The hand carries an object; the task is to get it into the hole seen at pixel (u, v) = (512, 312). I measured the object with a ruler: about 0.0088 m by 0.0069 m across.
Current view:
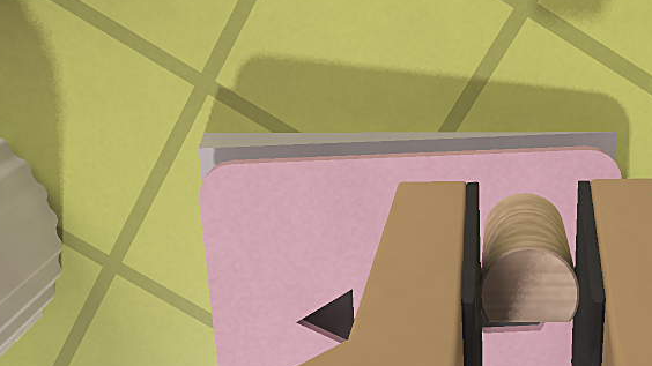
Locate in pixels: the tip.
(524, 232)
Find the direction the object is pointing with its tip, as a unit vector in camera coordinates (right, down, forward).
[0.07, -0.28, 0.96]
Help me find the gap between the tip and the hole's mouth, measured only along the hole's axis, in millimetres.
18 mm
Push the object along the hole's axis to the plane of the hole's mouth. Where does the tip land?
(505, 185)
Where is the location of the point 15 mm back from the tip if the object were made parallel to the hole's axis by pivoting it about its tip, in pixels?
(544, 283)
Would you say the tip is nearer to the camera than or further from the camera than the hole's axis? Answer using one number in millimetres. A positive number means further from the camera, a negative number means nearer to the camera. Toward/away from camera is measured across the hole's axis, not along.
-17
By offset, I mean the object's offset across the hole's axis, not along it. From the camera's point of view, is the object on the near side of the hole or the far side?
The near side.
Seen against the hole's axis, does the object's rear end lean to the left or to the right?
Left
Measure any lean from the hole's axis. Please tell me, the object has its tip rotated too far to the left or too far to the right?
Too far to the right.
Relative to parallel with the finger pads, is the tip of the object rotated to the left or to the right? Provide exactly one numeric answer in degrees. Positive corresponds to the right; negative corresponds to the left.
0
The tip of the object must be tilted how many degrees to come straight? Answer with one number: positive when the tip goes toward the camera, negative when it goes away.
+8°
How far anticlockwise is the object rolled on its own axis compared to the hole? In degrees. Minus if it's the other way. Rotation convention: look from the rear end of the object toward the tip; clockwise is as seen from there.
0
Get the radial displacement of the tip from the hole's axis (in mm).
17 mm
